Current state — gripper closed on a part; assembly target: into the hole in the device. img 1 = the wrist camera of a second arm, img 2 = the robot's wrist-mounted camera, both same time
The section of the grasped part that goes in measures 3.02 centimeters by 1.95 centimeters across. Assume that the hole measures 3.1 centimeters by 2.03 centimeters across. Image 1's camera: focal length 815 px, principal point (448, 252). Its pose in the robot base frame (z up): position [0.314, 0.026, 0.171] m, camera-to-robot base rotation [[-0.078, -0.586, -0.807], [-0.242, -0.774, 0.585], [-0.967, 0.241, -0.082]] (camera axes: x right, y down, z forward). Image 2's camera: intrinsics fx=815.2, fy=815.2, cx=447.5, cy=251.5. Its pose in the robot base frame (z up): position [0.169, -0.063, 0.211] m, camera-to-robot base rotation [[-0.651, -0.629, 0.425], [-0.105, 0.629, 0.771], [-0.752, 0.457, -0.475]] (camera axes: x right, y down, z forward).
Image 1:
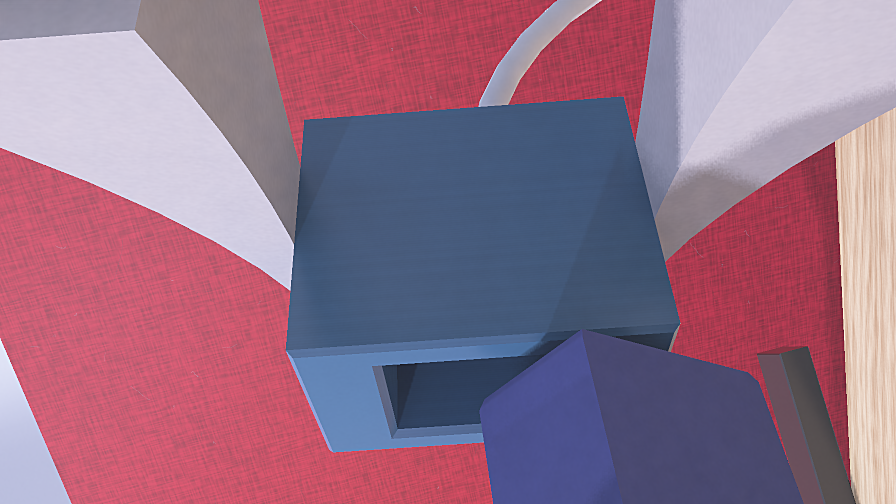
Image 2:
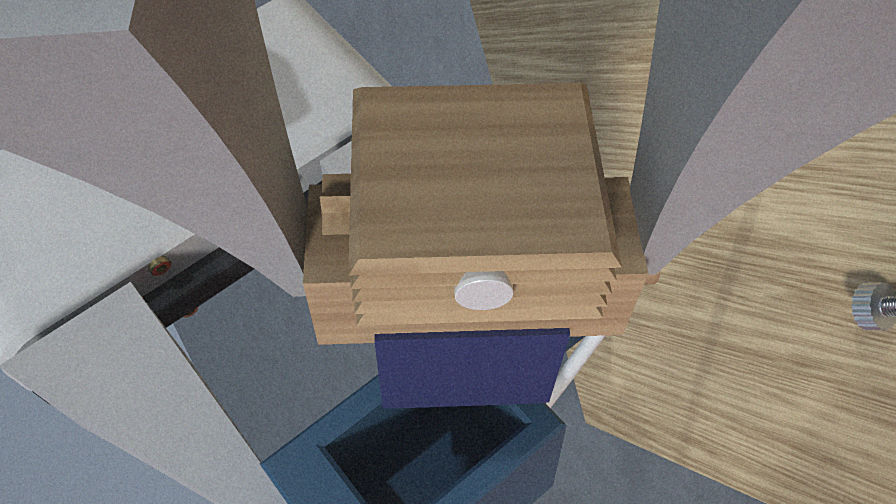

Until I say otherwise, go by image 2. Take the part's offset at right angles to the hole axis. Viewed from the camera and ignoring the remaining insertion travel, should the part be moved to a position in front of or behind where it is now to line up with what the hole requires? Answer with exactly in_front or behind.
in_front

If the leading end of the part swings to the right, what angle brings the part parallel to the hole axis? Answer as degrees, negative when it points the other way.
4

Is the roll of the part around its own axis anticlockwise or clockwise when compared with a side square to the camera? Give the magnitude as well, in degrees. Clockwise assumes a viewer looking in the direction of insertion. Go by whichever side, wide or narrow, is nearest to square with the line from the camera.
7 degrees anticlockwise

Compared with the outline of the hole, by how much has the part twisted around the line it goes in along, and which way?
Clockwise, 37°.

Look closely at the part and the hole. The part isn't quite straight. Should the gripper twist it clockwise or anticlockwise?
anticlockwise

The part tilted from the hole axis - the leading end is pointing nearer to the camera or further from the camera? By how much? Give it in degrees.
1 degree nearer
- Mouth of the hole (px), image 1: (504, 397)
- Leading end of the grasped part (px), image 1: (618, 385)
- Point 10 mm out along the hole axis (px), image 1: (511, 469)
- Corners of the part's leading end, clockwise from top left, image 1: (484, 399), (582, 328), (748, 372), (646, 429)
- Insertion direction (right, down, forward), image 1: [-0.05, -0.81, 0.59]
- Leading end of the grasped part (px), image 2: (463, 359)
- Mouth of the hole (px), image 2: (424, 433)
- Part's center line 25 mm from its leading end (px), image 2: (468, 292)
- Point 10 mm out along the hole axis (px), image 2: (420, 413)
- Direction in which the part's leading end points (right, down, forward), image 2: [-0.02, 0.55, 0.83]
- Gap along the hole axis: 2.2 mm
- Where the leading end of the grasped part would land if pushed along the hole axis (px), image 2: (463, 364)
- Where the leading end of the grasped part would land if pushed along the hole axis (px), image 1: (615, 369)

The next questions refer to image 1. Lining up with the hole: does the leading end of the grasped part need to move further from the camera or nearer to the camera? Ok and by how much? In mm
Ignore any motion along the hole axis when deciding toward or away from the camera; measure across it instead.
4.1 mm further

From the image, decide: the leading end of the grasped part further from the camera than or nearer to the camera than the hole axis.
Nearer
